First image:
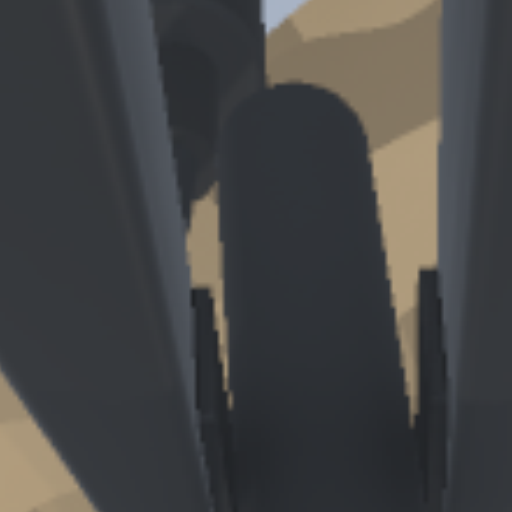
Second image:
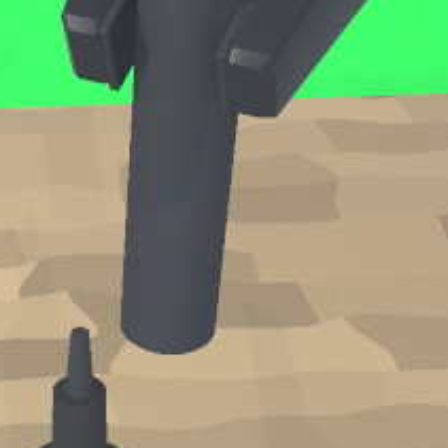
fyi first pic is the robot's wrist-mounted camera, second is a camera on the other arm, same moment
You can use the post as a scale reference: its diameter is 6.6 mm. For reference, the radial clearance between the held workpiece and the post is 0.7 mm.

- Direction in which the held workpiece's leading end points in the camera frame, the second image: [-0.05, 0.78, 0.63]
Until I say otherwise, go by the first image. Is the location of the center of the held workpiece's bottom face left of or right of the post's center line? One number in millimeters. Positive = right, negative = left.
+8.1
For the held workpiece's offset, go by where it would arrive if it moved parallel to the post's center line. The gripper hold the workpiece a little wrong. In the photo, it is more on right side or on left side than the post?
Right side
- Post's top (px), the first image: (175, 227)
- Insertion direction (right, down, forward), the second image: [-0.02, 0.79, 0.61]
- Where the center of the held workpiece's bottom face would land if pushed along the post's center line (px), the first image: (291, 153)
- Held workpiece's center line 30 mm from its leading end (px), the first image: (321, 427)
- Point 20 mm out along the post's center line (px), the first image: (173, 398)
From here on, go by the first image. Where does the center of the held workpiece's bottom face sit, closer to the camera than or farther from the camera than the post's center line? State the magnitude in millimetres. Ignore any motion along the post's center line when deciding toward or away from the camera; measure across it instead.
Closer, 5.2 mm
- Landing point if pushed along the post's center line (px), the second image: (167, 330)
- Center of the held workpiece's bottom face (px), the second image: (167, 328)
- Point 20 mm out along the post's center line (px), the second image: (80, 168)
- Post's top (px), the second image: (79, 332)
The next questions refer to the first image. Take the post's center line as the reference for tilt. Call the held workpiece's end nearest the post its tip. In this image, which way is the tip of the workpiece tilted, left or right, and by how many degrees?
Left, 2 degrees
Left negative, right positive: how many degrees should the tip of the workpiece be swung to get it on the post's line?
2°
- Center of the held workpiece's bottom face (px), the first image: (291, 155)
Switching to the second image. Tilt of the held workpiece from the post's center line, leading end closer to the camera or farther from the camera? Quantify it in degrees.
Farther, 1°
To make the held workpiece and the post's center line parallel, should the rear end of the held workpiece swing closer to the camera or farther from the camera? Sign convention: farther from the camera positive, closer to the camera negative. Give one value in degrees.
+1
